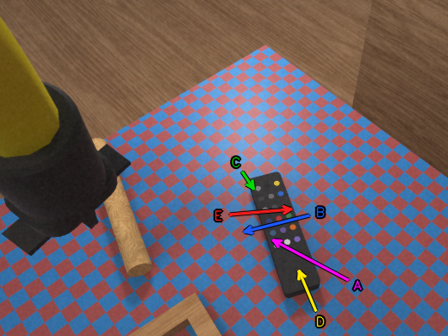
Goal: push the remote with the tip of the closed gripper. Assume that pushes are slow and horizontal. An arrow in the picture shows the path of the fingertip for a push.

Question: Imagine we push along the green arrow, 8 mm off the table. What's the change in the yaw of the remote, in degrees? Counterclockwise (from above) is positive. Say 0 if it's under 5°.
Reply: 0
